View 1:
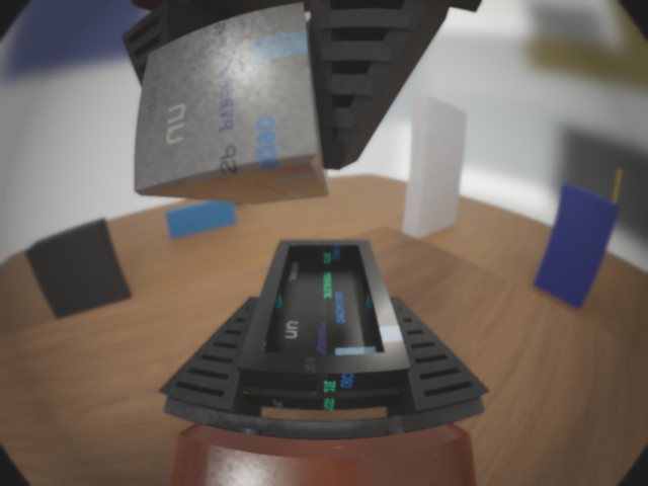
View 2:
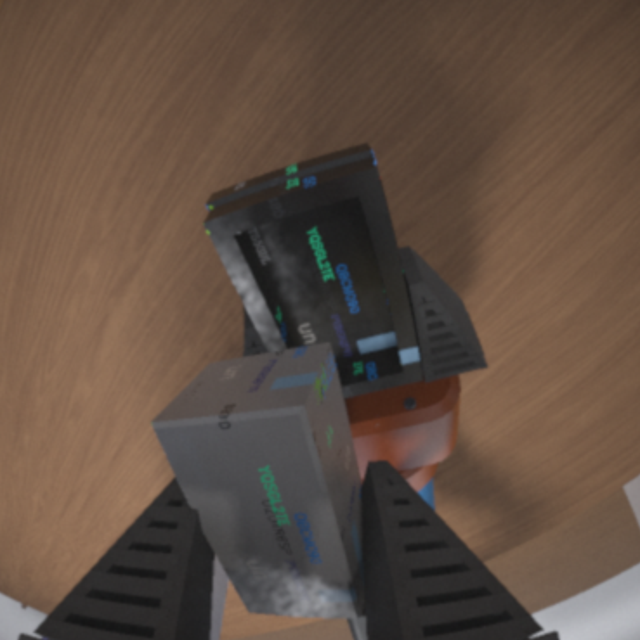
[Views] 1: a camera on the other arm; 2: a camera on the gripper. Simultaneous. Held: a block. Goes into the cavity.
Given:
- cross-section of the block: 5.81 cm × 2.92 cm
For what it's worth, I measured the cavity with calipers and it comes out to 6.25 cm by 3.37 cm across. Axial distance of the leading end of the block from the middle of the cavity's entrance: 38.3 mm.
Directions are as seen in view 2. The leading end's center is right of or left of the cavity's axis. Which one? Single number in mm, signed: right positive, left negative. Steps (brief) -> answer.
Leading end at (299, 457), cavity at (330, 310)
Gap along the axis ≈ 38.3 mm
Pushed straight in, it lands at (300, 356)
Its miss has a component of 30.8 px left
Scale that way ≈ 3.3 px/mm
Offset = 30.8 / 3.3 = 9.3 mm
Answer: -9.3
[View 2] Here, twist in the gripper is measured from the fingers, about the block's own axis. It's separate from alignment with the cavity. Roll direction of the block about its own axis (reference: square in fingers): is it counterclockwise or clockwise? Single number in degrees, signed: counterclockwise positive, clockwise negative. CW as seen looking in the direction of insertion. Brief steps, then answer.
Across its leading end, its midline runs from (250, 460) to (352, 452)
Square in the fingers, that would run from (247, 449) to (353, 464)
So it's rolled about 15° counterclockwise
Answer: 15
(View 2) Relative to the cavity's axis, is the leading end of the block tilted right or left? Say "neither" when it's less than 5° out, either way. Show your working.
Leading end at (299, 457)
20 mm back along its center line: (279, 511)
If it were straight, that would be at (297, 529)
The difference has a component of 16.8 px left
At about 4.57 px/mm, that's 16.8 / 4.57 = 3.7 mm
Its back end leans asin(3.7 / 20) = 11° that way, so its leading end points right
Answer: Right
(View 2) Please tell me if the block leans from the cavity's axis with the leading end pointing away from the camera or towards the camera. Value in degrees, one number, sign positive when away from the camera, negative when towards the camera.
19
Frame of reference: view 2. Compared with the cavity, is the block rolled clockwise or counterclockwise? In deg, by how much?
2° clockwise
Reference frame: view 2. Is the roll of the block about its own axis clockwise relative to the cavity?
Yes
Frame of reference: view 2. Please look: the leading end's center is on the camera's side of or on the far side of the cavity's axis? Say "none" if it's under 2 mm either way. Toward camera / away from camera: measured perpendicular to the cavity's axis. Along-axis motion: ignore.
Far side
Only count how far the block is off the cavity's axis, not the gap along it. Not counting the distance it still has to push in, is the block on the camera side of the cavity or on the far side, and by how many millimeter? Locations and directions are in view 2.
On the far side, 17.4 mm.
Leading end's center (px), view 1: (267, 194)
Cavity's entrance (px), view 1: (323, 285)
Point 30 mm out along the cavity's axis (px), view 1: (323, 207)
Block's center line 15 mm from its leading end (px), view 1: (264, 136)
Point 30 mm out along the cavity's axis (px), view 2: (336, 384)
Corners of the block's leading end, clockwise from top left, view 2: (215, 364), (327, 345), (369, 531), (278, 534)
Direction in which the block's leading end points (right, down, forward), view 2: [0.25, -0.41, 0.88]
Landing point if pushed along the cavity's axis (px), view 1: (281, 311)
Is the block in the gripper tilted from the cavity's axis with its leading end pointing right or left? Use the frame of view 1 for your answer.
Right
